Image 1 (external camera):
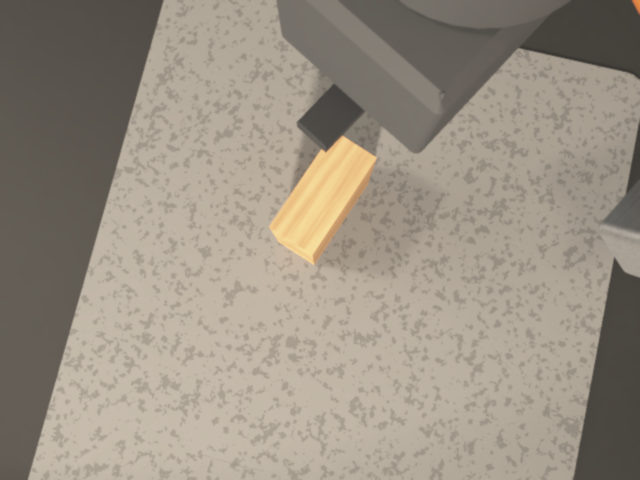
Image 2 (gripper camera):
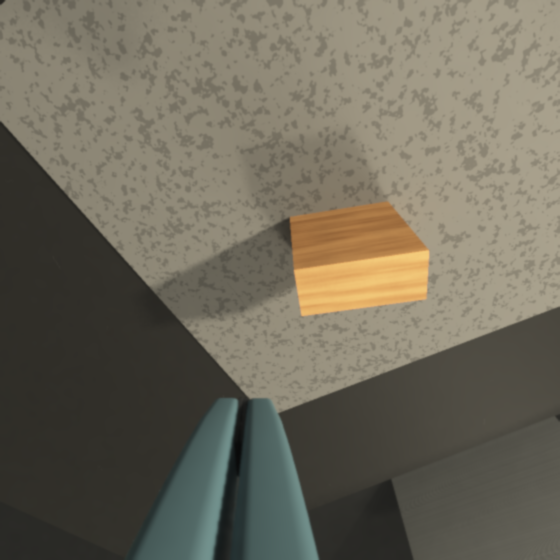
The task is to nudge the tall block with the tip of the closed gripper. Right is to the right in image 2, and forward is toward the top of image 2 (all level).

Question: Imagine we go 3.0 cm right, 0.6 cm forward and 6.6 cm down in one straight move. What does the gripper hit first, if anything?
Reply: Nothing
